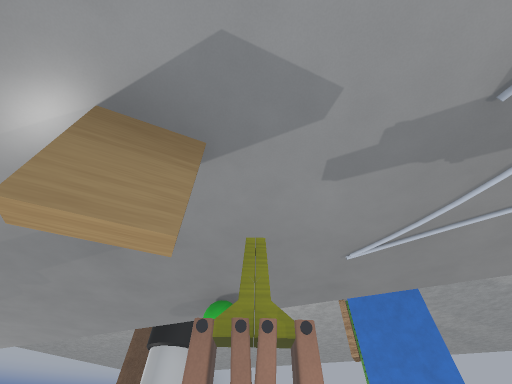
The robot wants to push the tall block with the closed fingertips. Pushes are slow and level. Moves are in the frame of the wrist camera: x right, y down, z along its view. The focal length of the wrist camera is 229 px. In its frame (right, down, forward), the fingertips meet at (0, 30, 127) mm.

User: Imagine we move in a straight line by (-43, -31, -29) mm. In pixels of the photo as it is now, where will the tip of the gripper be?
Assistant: (154, 190)

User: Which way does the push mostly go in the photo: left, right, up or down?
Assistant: left

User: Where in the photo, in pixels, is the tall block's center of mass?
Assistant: (129, 173)

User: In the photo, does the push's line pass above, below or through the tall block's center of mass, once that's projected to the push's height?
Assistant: Above it

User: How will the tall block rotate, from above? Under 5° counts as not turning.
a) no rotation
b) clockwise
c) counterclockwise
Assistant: c
